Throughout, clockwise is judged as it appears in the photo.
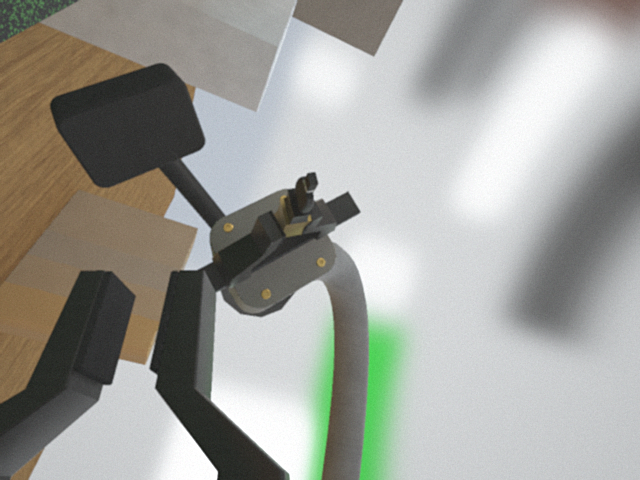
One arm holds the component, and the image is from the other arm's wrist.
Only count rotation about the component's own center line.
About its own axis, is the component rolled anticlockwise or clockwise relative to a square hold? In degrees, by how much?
17° clockwise
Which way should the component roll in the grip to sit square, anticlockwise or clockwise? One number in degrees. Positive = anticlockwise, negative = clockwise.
+17
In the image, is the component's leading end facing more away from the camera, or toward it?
Toward
